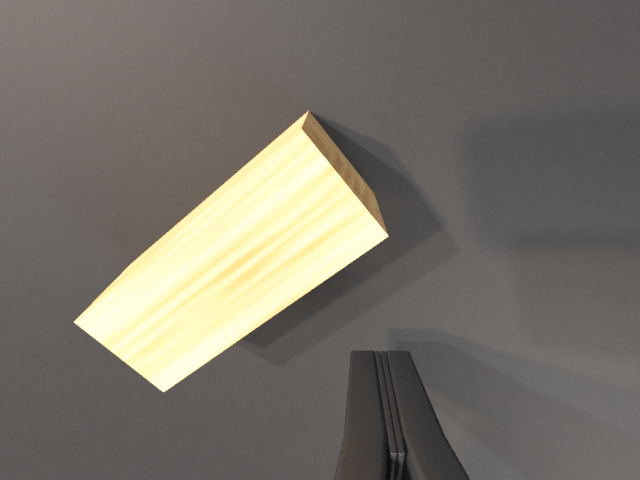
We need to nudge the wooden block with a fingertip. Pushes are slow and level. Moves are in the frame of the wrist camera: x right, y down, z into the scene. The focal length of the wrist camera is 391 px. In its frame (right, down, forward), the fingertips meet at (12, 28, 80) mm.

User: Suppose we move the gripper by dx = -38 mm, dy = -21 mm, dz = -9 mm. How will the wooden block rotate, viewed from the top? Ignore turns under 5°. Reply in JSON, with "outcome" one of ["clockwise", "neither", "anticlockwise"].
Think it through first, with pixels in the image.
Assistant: The push goes from (378, 374) to (175, 275).
In the image, it goes mostly left.
The center of mass is at (235, 252). Projected to the push's height, it's at (232, 258).
The push's line passes below the center of mass.
Pushing left, below the center of mass, turns it clockwise.
Answer: {"outcome": "clockwise"}

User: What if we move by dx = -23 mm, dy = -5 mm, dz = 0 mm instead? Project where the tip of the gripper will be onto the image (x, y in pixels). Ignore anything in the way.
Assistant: (268, 352)

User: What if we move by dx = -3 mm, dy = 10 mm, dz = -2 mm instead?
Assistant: (366, 427)

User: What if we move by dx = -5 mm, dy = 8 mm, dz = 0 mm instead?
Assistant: (353, 414)
